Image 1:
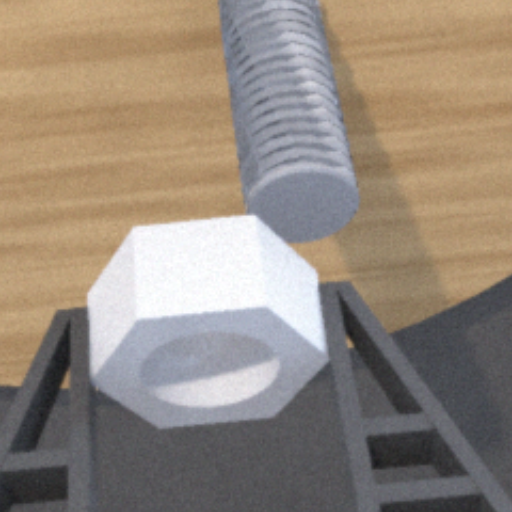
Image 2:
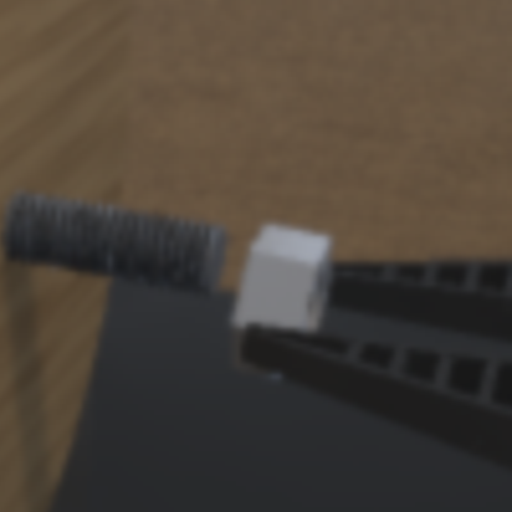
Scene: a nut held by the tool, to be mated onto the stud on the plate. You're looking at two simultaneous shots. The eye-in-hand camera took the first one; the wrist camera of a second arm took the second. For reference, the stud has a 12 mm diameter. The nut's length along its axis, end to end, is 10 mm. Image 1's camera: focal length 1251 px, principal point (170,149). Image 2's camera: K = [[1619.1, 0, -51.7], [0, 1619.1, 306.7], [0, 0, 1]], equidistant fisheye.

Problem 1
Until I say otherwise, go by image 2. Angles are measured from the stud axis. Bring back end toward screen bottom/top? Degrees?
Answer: Toward screen top, 3°

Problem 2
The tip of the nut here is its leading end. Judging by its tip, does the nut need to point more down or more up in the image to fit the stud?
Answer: down

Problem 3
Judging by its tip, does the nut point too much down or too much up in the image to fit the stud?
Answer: up

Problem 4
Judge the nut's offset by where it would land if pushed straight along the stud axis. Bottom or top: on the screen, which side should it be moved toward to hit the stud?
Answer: top

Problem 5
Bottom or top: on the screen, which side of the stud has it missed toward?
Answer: bottom

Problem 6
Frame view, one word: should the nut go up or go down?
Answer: up

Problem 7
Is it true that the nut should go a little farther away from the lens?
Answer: Yes

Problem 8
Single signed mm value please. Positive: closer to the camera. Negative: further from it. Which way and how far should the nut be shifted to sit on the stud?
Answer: -10.0
